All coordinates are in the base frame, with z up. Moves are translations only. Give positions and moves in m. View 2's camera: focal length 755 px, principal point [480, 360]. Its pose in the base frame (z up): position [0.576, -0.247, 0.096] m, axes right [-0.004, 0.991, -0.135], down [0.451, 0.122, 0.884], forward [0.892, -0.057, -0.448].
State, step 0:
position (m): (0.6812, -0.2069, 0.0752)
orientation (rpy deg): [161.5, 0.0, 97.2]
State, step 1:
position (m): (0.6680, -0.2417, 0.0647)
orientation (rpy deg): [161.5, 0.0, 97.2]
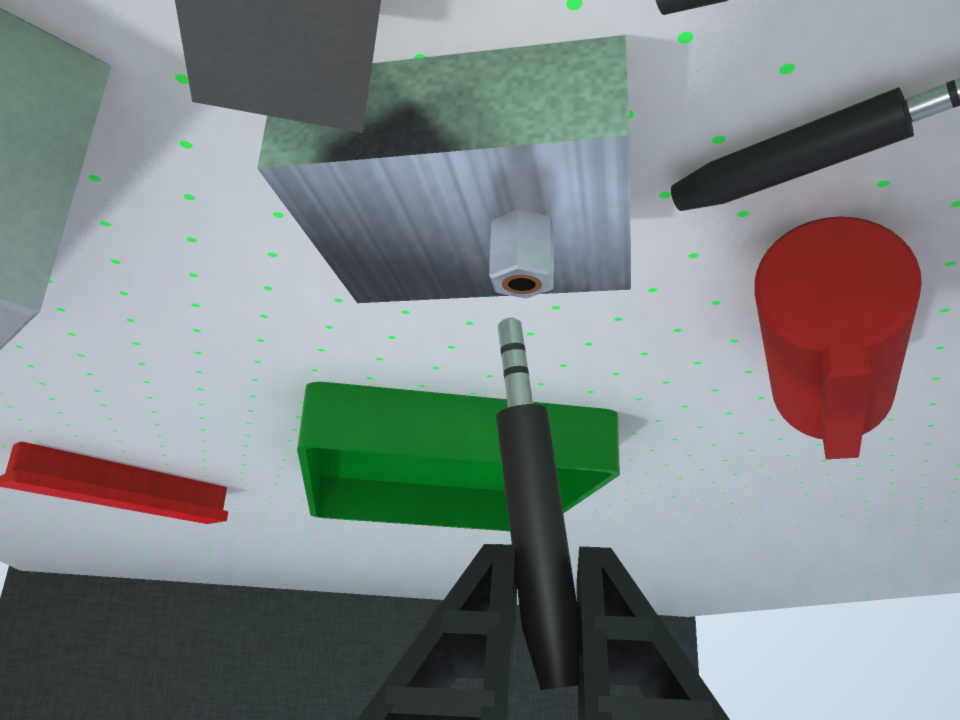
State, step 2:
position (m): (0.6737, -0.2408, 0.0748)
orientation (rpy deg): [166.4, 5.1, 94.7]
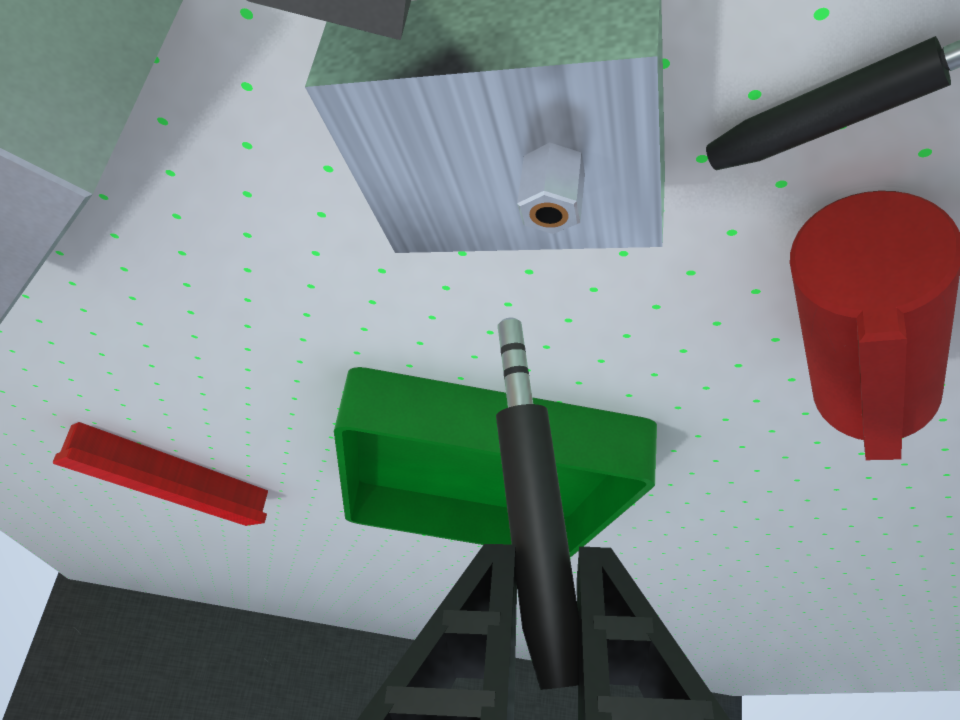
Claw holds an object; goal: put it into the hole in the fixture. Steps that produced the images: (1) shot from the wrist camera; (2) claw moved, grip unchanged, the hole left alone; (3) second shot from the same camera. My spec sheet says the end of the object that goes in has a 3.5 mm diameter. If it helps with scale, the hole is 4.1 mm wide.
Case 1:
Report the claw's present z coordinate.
0.0748 m

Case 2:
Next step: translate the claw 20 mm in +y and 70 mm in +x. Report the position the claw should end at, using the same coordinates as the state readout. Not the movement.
(0.7437, -0.2208, 0.0748)

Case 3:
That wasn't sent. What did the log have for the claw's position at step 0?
(0.6812, -0.2069, 0.0752)
